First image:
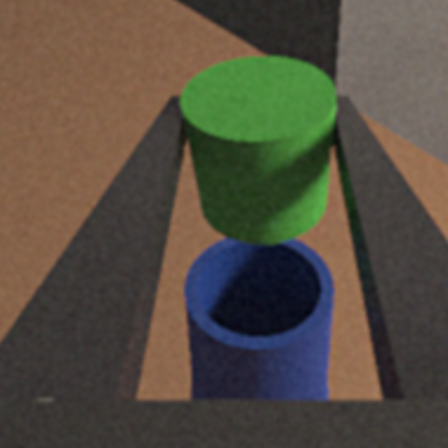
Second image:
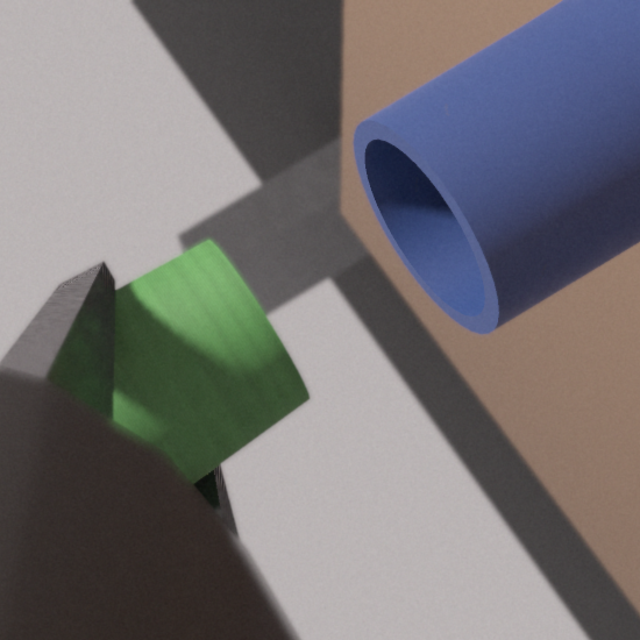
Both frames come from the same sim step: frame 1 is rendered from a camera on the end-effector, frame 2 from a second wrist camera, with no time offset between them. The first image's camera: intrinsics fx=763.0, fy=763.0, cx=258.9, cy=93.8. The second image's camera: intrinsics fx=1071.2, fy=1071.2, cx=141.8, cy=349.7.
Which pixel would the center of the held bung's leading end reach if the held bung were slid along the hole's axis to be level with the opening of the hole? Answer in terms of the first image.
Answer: (263, 284)

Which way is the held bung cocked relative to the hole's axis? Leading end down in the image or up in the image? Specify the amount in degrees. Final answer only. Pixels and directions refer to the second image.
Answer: 1° up

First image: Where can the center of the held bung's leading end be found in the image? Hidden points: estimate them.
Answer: (263, 200)

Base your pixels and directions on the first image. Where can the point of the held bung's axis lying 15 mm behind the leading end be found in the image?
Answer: (260, 143)

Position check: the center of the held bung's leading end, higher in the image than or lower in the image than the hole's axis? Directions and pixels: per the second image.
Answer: Higher

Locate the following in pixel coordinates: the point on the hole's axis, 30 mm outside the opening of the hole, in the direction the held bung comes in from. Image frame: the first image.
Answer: (259, 190)

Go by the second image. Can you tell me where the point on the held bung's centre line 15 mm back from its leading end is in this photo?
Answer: (169, 375)

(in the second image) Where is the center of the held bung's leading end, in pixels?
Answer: (258, 319)

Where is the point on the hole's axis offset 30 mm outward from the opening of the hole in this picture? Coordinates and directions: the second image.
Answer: (243, 336)

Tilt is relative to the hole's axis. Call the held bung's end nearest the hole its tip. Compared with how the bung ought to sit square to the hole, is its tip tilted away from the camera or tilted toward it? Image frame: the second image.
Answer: Toward it

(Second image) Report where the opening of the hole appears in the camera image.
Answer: (422, 229)

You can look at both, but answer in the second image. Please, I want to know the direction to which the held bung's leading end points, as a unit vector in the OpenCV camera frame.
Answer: [0.85, -0.53, -0.02]

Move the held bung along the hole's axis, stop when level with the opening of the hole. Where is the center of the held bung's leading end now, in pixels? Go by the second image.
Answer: (418, 223)

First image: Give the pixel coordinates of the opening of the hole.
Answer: (259, 285)

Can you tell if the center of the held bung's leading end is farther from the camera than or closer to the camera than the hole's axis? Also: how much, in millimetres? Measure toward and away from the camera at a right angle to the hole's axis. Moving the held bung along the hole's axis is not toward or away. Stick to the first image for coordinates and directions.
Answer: 0.2 mm farther
